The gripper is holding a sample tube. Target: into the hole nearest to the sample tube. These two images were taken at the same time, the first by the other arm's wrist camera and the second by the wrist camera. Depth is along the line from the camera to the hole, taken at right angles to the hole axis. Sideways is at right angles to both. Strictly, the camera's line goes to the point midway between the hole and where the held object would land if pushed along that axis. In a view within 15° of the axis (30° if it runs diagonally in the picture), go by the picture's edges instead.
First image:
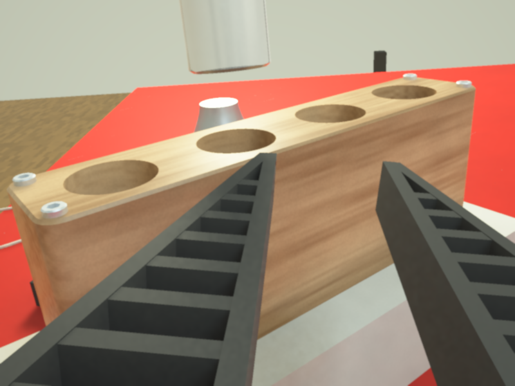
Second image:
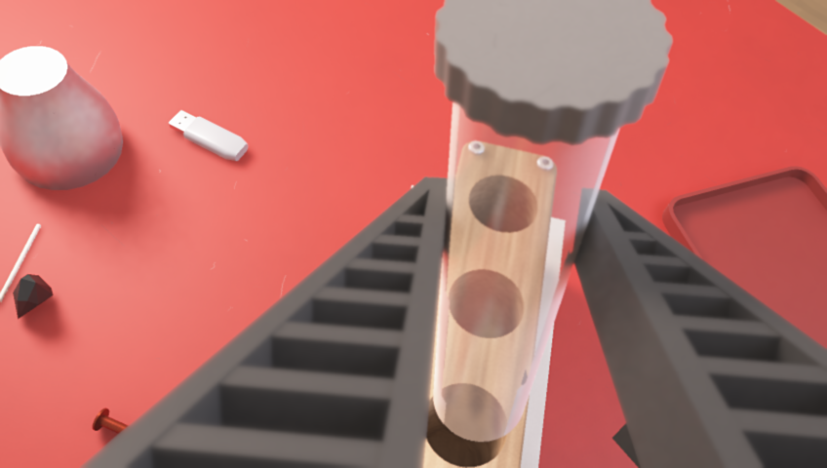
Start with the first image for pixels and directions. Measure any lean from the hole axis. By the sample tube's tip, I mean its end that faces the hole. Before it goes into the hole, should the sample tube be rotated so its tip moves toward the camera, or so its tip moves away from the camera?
It should be rotated so its tip moves away from the camera.
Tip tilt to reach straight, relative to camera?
6° away from the camera.
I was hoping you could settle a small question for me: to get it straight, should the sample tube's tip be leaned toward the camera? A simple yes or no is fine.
No
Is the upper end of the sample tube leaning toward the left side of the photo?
Yes
